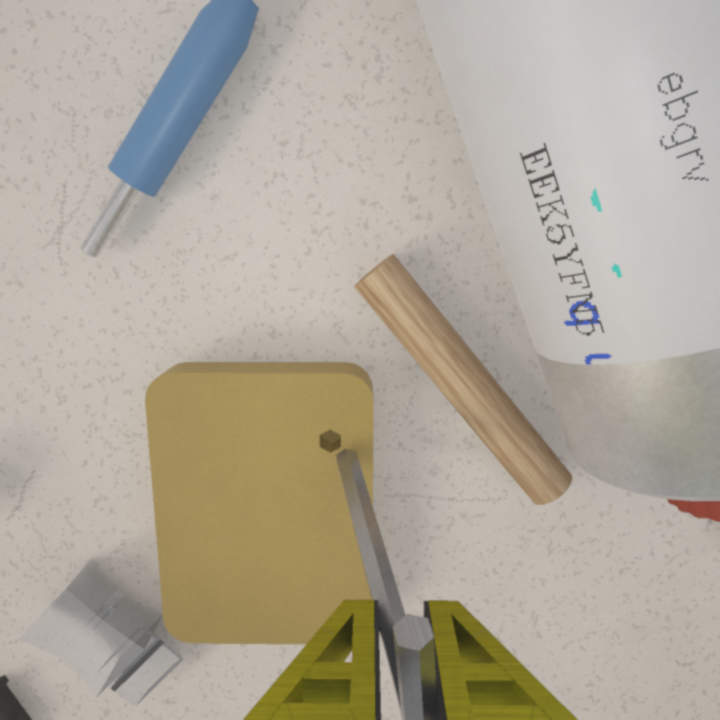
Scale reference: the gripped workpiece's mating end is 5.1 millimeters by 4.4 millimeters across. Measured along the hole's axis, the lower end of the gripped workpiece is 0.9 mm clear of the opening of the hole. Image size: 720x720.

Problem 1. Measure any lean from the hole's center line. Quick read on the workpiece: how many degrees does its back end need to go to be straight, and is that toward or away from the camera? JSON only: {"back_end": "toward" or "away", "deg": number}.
{"back_end": "toward", "deg": 16}

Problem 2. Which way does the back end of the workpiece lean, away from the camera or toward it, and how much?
Away from the camera, 16 degrees.

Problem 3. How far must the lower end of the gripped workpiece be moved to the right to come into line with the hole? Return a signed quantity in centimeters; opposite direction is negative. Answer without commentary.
-0.38

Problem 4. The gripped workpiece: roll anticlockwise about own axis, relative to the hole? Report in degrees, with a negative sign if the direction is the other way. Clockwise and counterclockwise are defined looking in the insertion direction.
7

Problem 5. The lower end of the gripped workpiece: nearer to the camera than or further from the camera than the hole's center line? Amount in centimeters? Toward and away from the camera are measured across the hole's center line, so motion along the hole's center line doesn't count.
Further, 0.26 cm

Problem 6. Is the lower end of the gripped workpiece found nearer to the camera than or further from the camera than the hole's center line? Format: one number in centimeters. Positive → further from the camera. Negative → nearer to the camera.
0.26
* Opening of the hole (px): [330, 441]
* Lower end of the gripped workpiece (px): [346, 456]
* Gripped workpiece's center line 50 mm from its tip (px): [407, 677]
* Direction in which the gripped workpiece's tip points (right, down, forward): [-0.20, -0.51, 0.84]
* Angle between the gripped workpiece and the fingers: 22°
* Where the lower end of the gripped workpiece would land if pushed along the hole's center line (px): [346, 455]
